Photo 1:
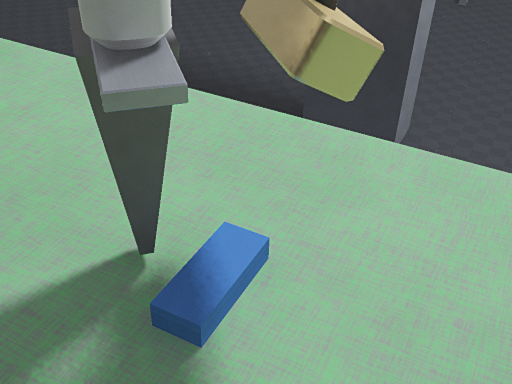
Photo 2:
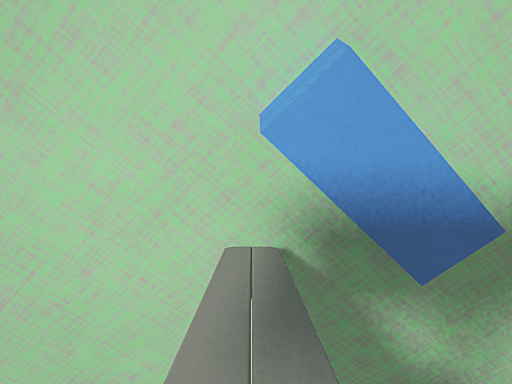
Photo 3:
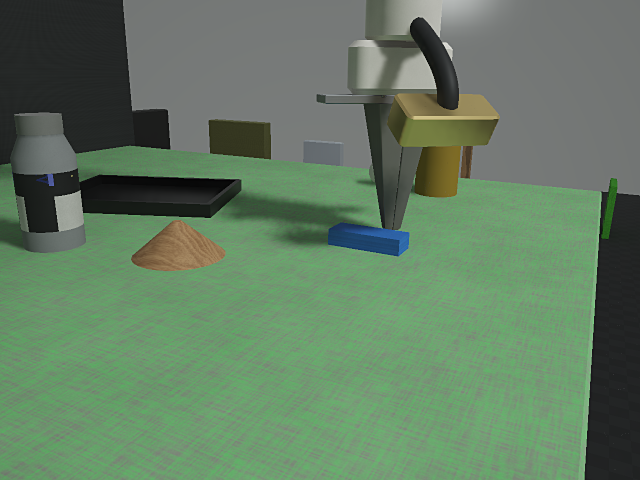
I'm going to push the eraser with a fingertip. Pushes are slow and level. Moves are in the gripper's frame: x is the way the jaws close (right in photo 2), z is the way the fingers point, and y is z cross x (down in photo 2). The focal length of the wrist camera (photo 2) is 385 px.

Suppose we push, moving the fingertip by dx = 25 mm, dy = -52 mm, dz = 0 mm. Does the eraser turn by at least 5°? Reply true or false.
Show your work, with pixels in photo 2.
The push goes from (251, 254) to (376, 43).
In photo 2, it goes mostly up.
The center of mass is at (383, 173). Projected to the push's height, it's at (380, 170).
The push's line passes left of the center of mass.
Pushing up, left of the center of mass, turns it clockwise.
Answer: true

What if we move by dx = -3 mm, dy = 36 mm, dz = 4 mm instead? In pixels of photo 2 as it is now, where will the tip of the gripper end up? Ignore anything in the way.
(241, 337)
